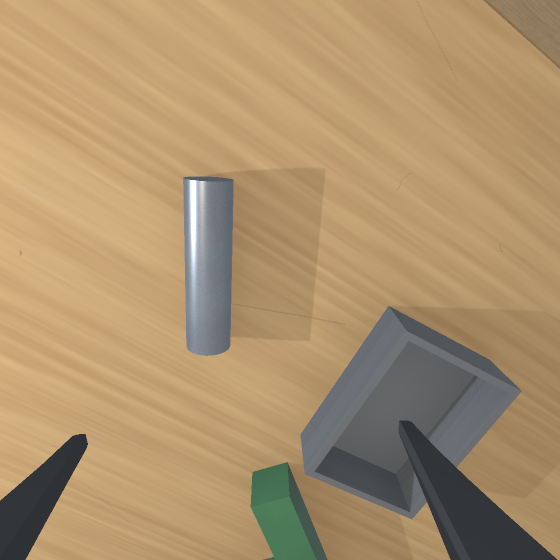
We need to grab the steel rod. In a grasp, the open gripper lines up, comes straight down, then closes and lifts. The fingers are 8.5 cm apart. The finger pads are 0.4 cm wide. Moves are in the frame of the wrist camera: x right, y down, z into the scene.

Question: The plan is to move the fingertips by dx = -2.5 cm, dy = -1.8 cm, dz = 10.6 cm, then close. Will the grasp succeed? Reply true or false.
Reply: true
